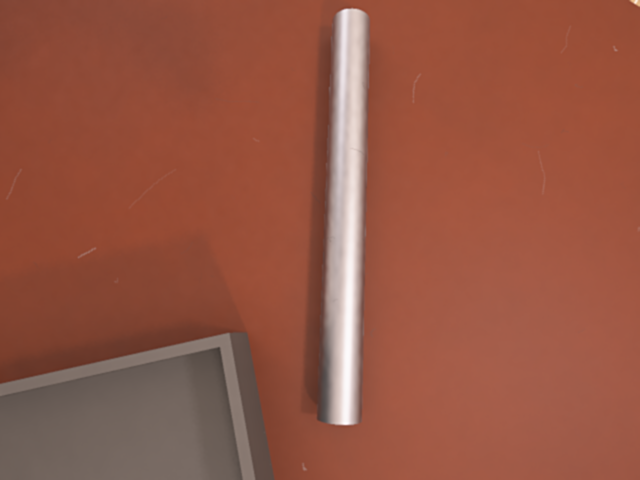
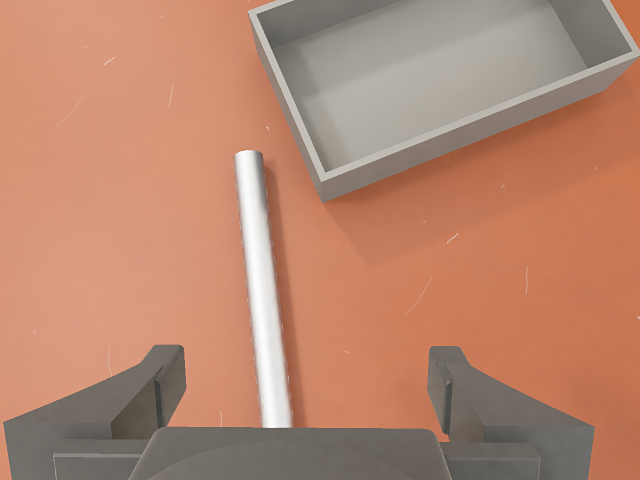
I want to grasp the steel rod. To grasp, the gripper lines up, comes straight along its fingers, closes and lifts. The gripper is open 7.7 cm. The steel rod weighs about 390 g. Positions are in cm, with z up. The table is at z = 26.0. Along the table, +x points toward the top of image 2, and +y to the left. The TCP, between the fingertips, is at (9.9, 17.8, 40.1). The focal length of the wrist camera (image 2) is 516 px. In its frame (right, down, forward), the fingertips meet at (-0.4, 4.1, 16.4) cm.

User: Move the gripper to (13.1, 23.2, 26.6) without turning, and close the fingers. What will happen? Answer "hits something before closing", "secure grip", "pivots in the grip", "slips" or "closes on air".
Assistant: secure grip

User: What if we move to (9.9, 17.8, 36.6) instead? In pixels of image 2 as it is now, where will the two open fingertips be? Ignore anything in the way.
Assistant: (209, 365) and (409, 366)

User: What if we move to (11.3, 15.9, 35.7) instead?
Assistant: (263, 329) and (452, 330)
